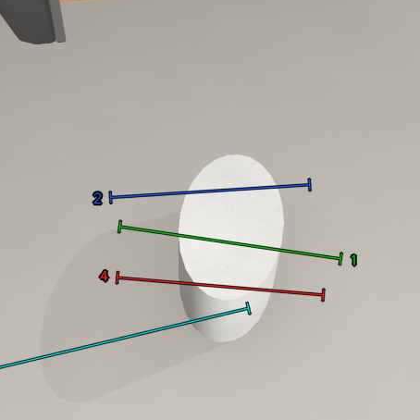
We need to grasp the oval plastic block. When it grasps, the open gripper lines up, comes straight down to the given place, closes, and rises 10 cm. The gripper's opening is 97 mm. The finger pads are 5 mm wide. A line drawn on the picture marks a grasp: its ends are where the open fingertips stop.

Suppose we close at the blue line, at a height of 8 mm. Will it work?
No.
